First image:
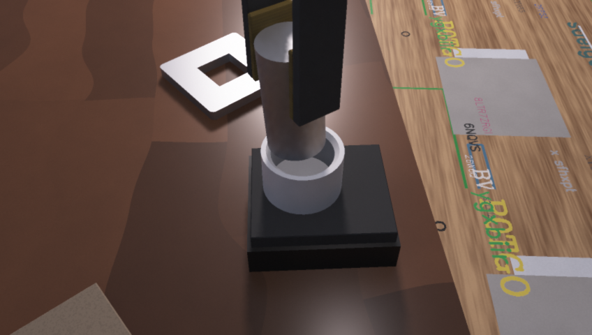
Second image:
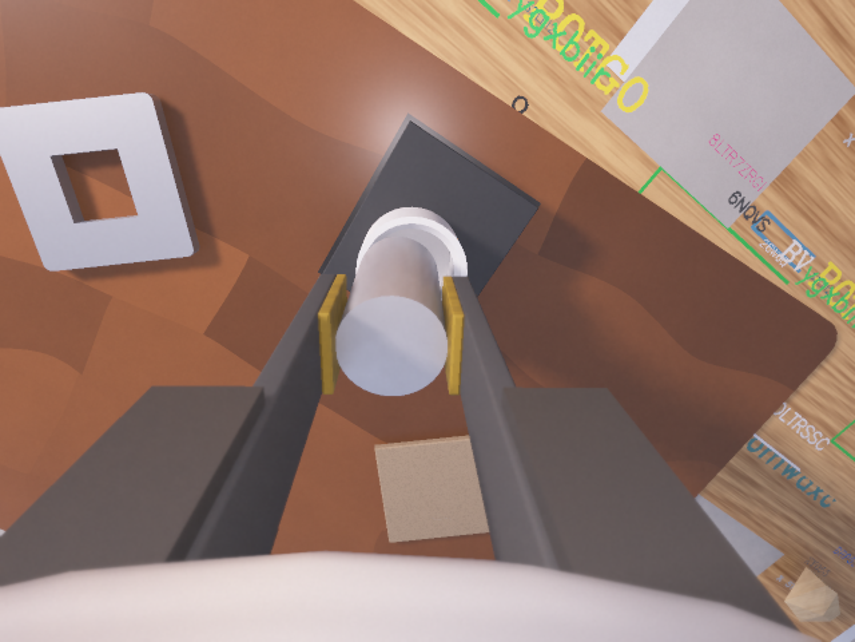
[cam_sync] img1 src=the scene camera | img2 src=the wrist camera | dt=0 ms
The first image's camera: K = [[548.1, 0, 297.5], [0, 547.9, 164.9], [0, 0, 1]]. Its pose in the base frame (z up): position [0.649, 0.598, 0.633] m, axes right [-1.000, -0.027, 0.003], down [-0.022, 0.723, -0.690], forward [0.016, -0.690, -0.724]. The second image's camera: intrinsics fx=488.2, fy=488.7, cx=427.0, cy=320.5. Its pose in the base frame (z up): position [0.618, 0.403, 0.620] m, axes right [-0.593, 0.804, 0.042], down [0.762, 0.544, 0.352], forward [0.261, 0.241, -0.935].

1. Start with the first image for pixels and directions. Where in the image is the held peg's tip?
[296, 139]
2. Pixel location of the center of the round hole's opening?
[302, 149]
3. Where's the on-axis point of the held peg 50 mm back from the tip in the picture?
[288, 43]
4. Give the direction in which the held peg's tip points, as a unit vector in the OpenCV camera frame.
[0.06, 0.67, 0.74]
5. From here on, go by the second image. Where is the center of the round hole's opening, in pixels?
[412, 272]
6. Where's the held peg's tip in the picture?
[398, 275]
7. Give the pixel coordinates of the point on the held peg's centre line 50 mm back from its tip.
[391, 346]
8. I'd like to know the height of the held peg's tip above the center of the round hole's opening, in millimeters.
2.5 mm
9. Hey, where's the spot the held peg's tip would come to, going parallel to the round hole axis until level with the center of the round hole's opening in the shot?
[398, 273]
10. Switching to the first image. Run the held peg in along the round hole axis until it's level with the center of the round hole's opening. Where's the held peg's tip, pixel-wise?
[296, 143]
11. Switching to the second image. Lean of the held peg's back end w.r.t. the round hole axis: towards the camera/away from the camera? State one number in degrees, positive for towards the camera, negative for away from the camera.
-3
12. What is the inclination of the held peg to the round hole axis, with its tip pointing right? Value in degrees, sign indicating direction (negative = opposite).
+1
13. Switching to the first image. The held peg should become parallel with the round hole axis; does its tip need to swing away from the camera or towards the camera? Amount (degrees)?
towards, 1 deg
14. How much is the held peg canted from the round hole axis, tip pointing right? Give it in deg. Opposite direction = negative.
+3
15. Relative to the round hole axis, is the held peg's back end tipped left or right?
left
